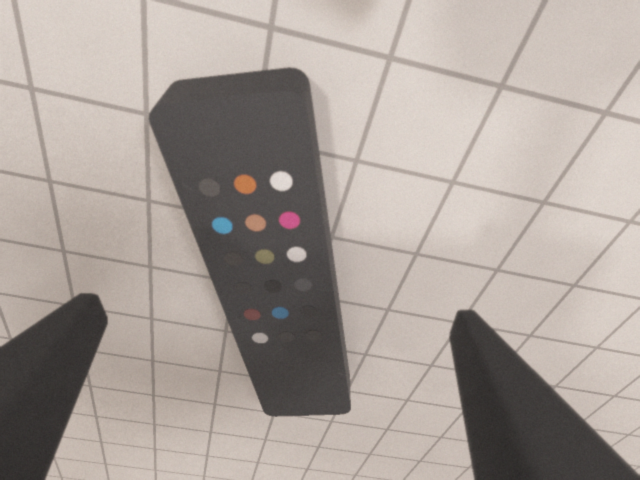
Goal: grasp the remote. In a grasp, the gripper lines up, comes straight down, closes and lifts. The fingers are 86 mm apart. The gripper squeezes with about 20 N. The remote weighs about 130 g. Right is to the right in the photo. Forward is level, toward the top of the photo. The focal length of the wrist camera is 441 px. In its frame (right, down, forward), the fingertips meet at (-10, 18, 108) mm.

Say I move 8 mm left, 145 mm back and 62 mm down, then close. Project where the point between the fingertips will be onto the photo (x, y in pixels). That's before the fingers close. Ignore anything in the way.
(290, 397)

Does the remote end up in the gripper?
No.

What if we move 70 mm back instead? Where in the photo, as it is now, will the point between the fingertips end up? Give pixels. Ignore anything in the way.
(290, 445)

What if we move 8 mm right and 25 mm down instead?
(315, 248)

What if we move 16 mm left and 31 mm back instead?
(230, 382)

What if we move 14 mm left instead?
(220, 314)

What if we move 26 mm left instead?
(171, 312)

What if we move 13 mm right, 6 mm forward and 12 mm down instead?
(333, 264)

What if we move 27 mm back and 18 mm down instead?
(289, 327)

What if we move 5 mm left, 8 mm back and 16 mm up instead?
(251, 392)
